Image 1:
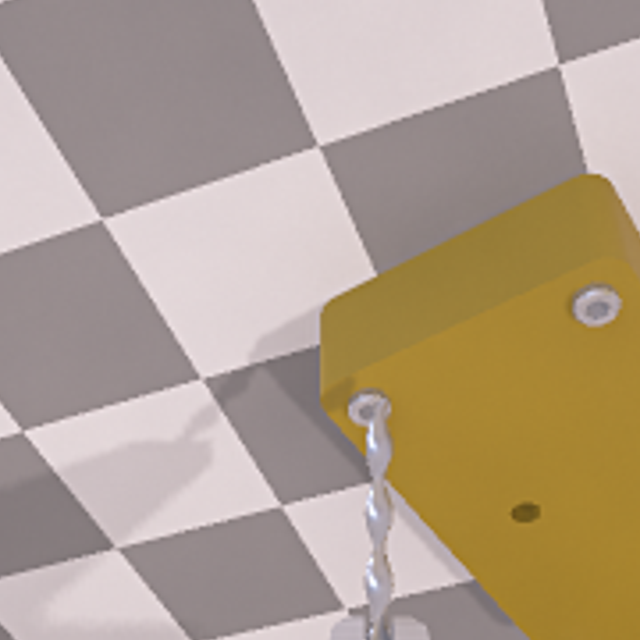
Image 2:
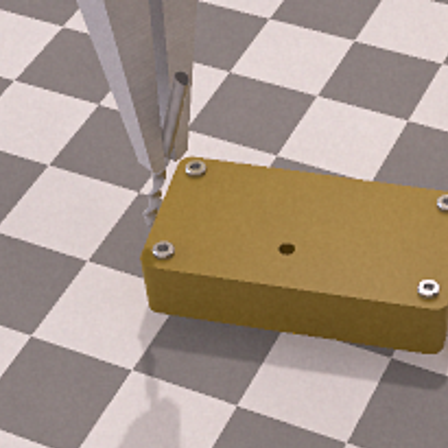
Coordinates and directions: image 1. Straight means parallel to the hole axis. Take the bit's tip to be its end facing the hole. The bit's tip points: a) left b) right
b

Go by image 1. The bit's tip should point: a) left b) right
a

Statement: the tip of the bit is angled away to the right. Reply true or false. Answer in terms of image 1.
true

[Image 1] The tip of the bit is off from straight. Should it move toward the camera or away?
away

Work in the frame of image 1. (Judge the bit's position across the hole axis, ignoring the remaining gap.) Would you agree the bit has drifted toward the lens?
Yes

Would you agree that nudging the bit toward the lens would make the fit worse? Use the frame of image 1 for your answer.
Yes

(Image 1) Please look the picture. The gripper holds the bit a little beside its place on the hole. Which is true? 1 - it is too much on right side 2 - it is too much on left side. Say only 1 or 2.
2

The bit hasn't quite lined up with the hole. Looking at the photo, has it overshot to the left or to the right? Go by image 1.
It has overshot to the left.

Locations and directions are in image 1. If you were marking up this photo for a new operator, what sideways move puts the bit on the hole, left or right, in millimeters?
Right, 17 mm
